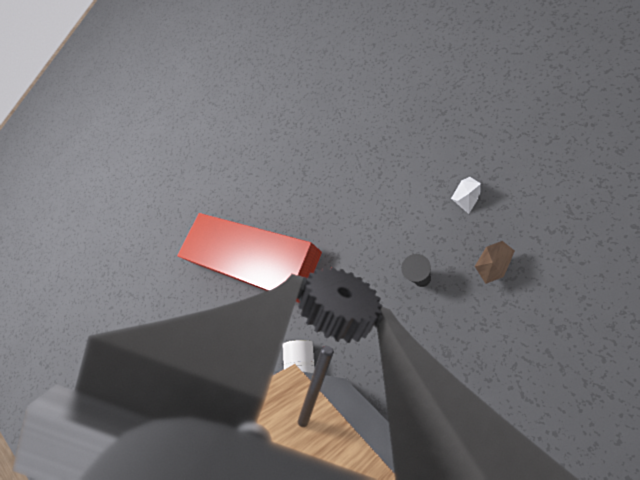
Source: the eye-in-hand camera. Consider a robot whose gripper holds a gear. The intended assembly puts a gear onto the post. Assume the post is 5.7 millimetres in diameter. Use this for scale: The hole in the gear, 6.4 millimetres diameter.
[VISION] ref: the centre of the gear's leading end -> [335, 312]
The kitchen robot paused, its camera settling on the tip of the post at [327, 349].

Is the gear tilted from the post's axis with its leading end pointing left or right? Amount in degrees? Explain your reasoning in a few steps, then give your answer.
Leading end at [335, 312]
10 mm back along its center line: [343, 294]
If it were straight, that would be at [341, 293]
The difference has a component of 2.3 px right
At about 2.54 px/mm, that's 2.3 / 2.54 = 0.9 mm
Its rear end leans asin(0.9 / 10) = 5° that way, so its leading end points left
Answer: Left, 5°

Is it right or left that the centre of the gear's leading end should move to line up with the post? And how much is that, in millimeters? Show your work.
Leading end at [335, 312], post at [327, 349]
Gap along the axis ≈ 20.1 mm
Pushed straight on, it lands at [323, 346]
Its miss has a component of 4.8 px left
Scale that way ≈ 2.31 px/mm
Offset = 4.8 / 2.31 = 2.1 mm
Answer: Right, 2.1 mm

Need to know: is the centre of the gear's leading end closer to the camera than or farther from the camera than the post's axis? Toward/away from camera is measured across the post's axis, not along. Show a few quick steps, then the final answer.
Leading end at [335, 312], post at [327, 349]
Gap along the axis ≈ 20.1 mm
Pushed straight on, it lands at [323, 346]
Its miss has a component of 1.5 px farther from the camera
Scale that way ≈ 1.7 px/mm
Offset = 1.5 / 1.7 = 0.9 mm
Answer: Farther

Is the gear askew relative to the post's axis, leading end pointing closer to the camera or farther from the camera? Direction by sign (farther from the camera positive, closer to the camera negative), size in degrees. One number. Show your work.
If it were straight, the gear would be seen about 50° from end-on
It's seen about 52° from end-on
Its rear end leans 52 - 50 = 2° farther from the camera, so its leading end points closer to the camera
Answer: -2
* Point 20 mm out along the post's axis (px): [339, 315]
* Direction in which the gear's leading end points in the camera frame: [-0.32, 0.82, 0.48]
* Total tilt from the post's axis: 5°
